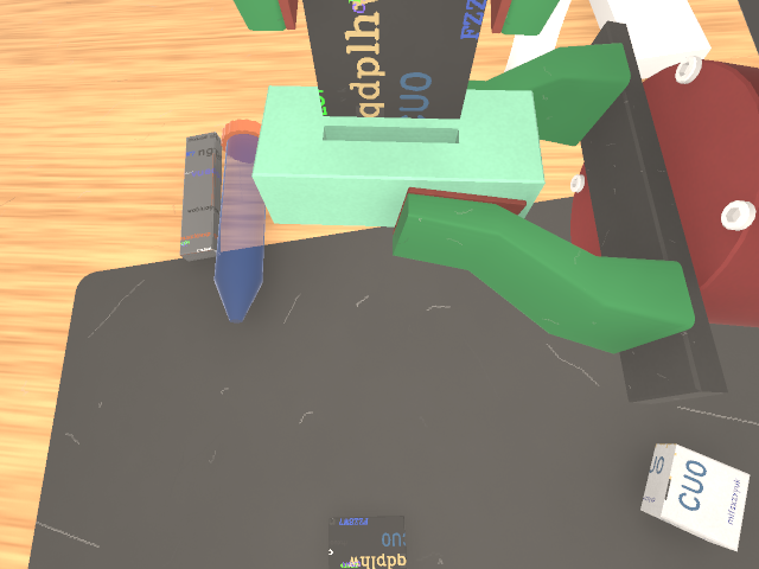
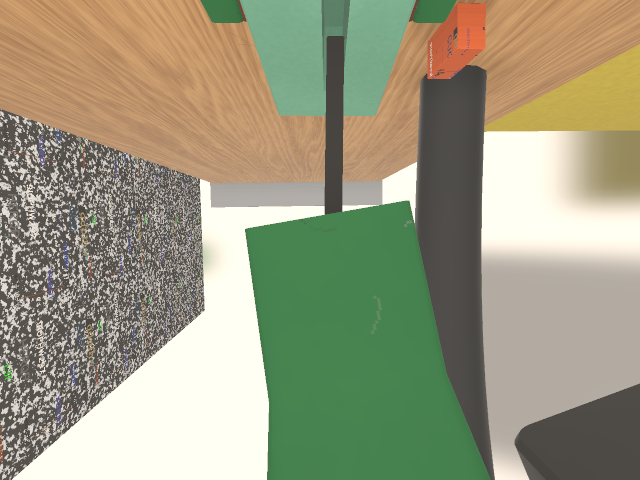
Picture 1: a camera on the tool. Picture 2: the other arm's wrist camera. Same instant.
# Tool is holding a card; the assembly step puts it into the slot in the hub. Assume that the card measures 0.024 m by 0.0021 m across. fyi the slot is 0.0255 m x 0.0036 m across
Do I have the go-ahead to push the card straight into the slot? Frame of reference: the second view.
Yes. It's lined up and straight, so guide it straight in.

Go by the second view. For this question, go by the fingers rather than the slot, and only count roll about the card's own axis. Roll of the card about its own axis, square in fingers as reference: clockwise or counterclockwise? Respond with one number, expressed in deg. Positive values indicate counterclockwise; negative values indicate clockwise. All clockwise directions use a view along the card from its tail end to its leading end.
0

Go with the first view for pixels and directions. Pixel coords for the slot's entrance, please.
[390, 134]

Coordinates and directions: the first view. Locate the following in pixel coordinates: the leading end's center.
[391, 114]

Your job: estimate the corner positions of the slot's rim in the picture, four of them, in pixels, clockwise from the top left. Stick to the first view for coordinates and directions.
[324, 125], [458, 128], [459, 143], [322, 140]

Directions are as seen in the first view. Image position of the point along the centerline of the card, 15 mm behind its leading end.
[393, 34]

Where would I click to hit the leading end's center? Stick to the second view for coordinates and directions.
[333, 84]

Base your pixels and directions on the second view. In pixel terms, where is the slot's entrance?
[334, 52]

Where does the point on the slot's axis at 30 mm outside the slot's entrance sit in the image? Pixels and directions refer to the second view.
[331, 246]

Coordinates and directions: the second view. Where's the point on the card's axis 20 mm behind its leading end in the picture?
[332, 213]

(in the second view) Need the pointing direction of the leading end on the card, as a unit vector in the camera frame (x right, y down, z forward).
[0.01, -1.00, 0.04]

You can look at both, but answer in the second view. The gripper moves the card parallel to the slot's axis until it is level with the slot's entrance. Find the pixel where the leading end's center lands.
[334, 52]

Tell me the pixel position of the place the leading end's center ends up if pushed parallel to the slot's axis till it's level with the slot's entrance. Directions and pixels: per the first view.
[390, 134]
